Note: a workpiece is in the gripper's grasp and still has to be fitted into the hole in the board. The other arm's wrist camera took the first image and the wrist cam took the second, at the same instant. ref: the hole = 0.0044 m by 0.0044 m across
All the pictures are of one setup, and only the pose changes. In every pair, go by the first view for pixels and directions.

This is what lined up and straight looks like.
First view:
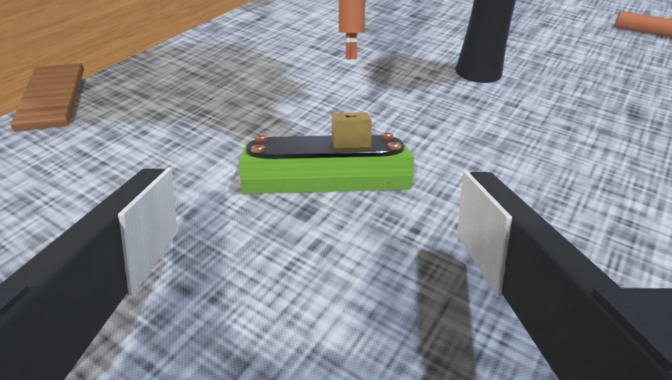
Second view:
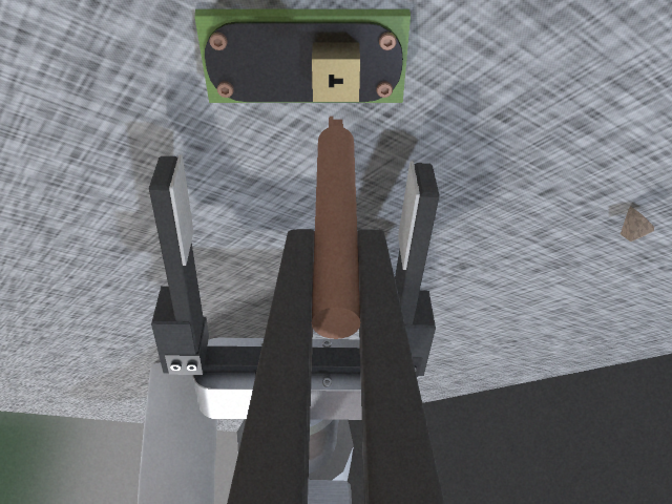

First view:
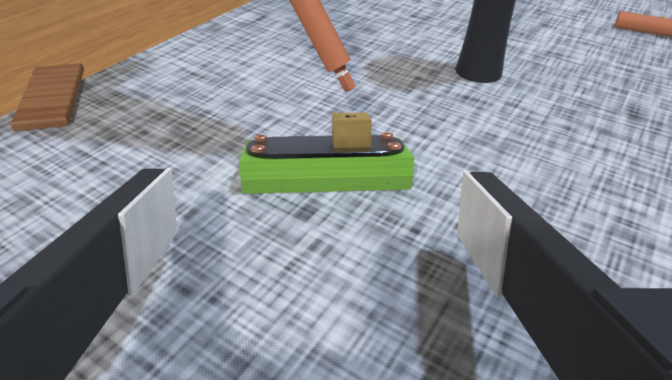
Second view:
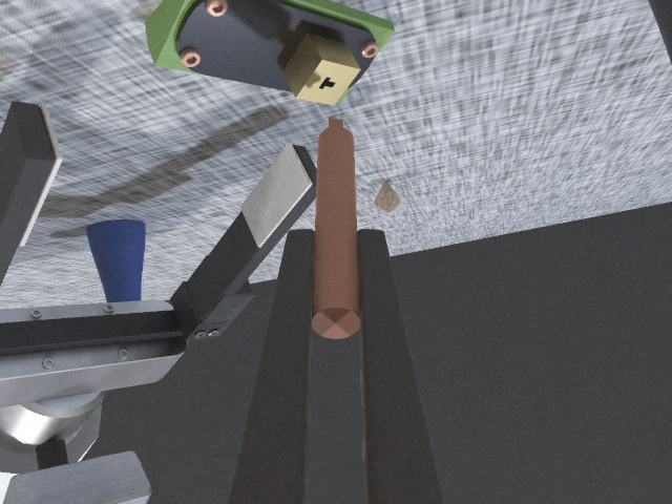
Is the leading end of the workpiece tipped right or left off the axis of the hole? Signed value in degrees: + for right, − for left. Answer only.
28.3
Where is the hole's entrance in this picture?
(350, 116)
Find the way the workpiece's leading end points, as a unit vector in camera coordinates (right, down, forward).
[0.48, 0.83, 0.29]

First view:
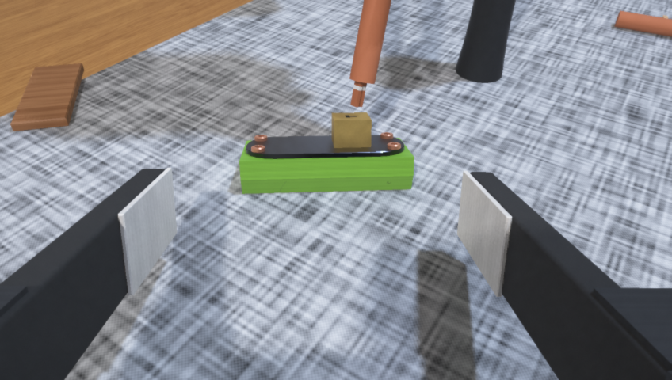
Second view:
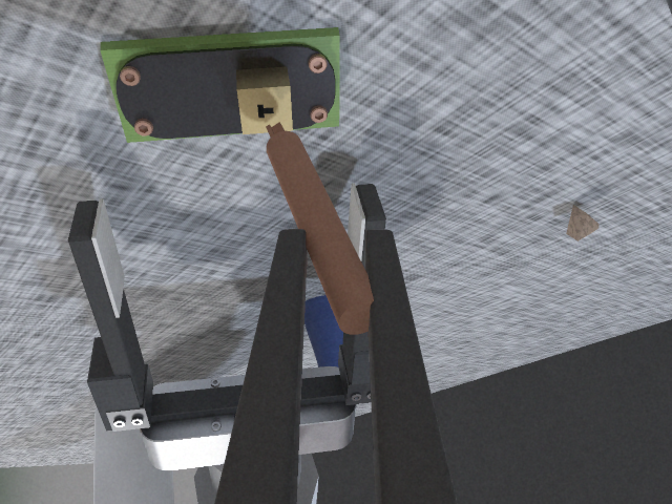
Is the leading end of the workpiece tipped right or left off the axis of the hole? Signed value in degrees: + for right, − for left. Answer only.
-10.2
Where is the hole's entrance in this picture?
(350, 116)
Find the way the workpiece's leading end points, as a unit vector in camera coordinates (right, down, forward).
[-0.18, 0.93, 0.32]

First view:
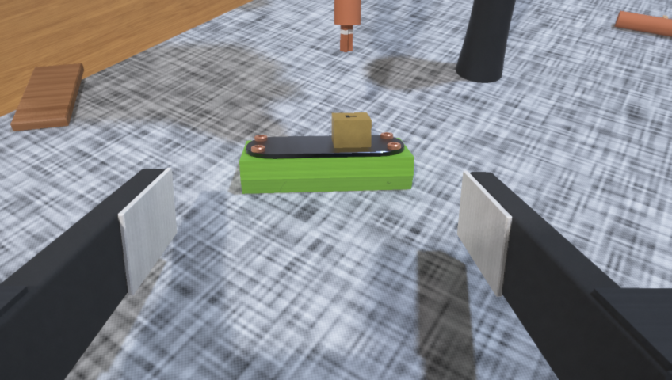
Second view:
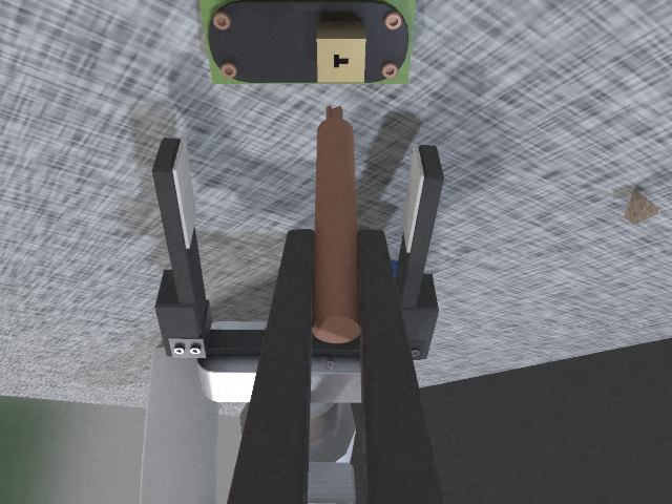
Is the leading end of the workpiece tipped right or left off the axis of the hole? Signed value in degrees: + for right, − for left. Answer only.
-0.5
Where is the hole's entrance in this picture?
(350, 116)
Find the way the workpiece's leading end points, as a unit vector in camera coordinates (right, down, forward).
[-0.01, 0.92, 0.40]
